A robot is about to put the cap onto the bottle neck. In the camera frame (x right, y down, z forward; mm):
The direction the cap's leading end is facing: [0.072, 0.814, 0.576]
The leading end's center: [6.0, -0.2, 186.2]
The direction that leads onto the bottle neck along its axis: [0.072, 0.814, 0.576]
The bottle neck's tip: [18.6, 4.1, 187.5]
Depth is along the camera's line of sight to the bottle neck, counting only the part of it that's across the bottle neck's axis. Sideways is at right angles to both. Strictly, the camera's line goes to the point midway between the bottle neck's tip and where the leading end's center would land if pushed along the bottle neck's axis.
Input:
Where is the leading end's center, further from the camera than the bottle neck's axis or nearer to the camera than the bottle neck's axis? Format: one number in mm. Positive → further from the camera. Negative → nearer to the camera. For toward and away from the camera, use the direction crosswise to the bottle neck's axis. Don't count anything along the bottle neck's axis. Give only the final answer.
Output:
1.0
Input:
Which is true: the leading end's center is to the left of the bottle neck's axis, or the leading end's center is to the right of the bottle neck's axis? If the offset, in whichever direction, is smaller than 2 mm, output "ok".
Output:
Left
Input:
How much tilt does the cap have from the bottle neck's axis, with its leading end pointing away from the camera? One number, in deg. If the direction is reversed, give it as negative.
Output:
0
